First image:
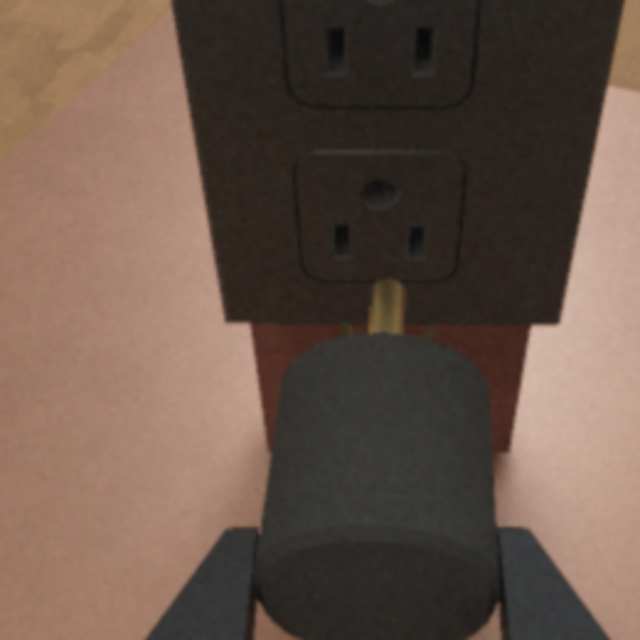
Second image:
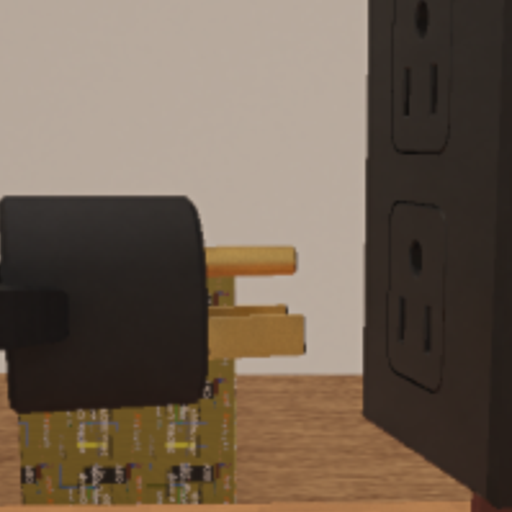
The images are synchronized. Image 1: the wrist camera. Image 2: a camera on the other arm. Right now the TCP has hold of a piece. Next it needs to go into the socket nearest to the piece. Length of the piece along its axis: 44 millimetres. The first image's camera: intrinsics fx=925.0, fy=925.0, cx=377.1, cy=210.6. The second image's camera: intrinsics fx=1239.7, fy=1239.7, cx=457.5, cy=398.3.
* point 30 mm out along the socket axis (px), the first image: (378, 362)
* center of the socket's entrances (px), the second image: (414, 294)
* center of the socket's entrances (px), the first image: (379, 221)
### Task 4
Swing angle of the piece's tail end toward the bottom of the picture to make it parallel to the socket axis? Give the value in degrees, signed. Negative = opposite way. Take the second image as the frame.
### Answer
-1
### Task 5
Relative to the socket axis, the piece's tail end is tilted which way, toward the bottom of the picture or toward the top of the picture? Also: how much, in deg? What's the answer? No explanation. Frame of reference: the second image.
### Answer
down, 1°
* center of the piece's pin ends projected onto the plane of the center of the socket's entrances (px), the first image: (388, 221)
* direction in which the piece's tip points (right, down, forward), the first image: [0.04, -0.68, 0.73]
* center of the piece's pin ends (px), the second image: (295, 297)
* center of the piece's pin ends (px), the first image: (388, 314)
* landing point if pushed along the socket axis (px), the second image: (417, 295)
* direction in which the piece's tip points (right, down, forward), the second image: [0.94, -0.06, 0.34]
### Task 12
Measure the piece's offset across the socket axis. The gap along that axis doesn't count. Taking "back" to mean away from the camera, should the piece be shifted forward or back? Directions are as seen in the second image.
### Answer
back
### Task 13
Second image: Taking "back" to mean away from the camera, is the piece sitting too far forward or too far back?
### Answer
too far forward
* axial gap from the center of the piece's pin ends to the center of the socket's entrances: 20.8 mm
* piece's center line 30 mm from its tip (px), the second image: (100, 302)
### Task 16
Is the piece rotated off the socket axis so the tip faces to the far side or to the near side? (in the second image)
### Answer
near side
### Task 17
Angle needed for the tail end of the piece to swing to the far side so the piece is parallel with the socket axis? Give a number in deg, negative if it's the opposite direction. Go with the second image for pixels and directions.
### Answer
-2
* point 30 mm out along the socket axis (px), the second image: (236, 297)
